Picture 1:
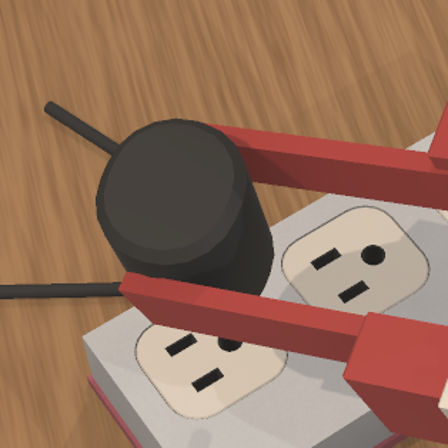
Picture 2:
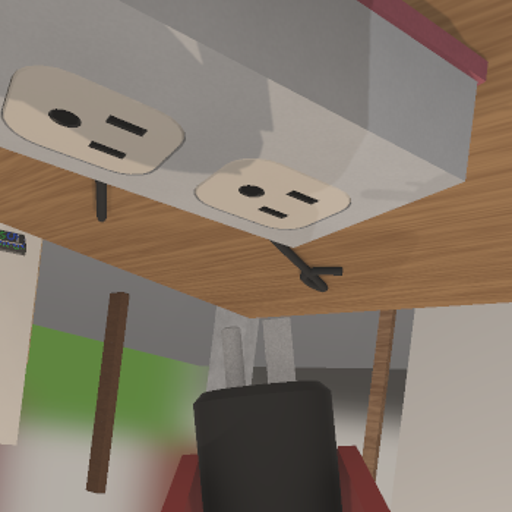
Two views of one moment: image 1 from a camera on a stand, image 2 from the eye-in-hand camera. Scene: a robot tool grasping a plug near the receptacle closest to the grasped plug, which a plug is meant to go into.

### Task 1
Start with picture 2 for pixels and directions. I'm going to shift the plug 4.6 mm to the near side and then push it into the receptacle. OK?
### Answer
No. That move goes the wrong way. Tilt the plug's rear end 12° left, pivoting on its tip. Twist it 34° clockwise, as seen from its rear end. Shift the plug 4.6 mm to the far side. Then guide it straight in.
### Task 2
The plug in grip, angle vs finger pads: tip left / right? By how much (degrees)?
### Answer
left, 2°
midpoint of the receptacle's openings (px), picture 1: x=211, y=352
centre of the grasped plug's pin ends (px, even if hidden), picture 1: x=218, y=288
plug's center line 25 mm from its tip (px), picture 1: x=199, y=249
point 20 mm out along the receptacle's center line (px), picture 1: x=205, y=311
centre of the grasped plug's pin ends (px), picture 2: x=254, y=325
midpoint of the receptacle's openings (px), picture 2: x=271, y=199
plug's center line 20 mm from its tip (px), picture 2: x=262, y=407
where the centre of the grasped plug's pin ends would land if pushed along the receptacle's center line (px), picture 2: x=271, y=190
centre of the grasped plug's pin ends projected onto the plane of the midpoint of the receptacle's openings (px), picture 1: x=227, y=357
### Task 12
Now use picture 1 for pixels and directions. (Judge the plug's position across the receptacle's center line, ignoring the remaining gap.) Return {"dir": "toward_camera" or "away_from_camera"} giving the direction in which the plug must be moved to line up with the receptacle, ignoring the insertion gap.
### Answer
{"dir": "away_from_camera"}
